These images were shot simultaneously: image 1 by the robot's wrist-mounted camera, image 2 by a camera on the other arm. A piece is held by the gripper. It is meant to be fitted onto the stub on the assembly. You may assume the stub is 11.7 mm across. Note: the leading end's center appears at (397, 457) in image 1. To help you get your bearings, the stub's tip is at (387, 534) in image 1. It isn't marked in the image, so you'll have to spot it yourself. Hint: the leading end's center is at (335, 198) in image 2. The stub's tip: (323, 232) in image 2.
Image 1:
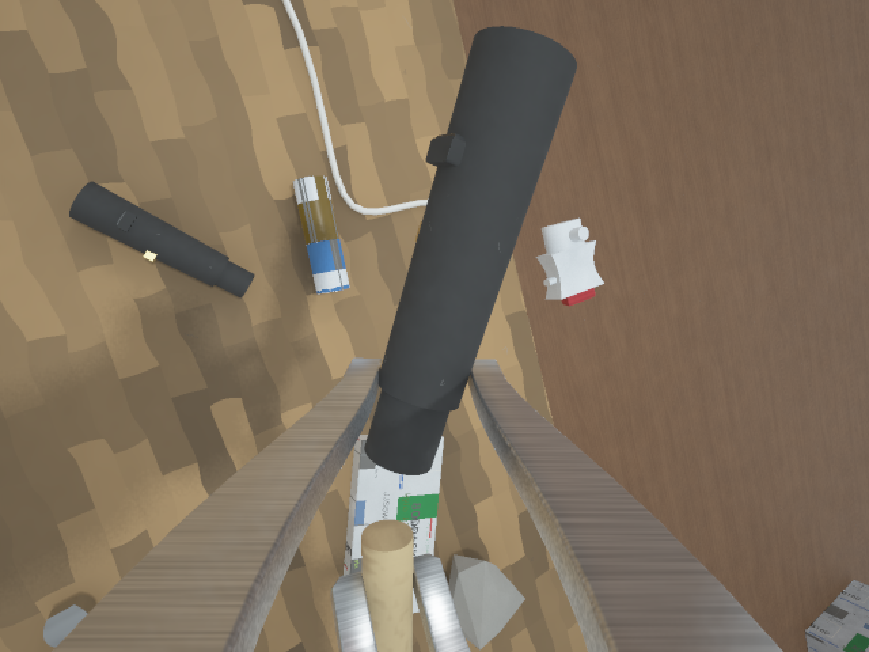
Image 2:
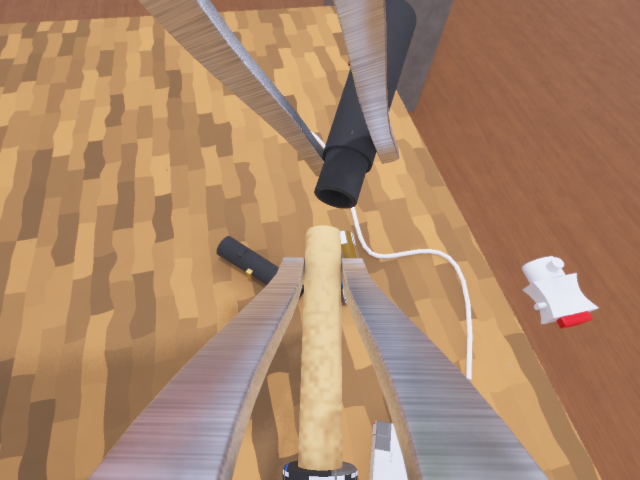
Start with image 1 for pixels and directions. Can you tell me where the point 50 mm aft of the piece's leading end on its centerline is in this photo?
(464, 247)
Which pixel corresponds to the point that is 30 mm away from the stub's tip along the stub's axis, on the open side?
(386, 409)
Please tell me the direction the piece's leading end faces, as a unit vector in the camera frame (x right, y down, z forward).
[-0.30, 0.94, 0.16]
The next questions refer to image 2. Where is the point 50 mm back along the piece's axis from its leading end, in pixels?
(369, 91)
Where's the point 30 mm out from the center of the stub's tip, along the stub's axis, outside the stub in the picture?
(324, 158)
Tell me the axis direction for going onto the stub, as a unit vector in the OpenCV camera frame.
[-0.02, 0.92, -0.39]
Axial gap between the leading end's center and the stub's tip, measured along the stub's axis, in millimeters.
15.9 mm
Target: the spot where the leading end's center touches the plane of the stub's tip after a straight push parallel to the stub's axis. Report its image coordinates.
(335, 238)
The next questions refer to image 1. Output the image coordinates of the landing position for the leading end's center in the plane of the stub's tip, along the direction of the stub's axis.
(398, 519)
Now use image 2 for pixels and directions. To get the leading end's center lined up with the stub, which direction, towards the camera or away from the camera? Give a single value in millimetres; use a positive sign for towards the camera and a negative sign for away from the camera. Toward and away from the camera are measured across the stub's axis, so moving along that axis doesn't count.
4.8
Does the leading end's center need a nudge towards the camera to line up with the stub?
Yes
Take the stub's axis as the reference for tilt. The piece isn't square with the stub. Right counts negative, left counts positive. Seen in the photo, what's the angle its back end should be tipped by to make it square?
16°
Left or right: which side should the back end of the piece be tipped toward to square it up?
Left
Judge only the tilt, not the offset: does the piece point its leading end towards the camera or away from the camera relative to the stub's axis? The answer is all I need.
Away
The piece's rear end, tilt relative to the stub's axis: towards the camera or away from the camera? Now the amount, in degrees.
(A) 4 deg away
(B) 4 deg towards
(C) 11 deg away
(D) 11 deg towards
B
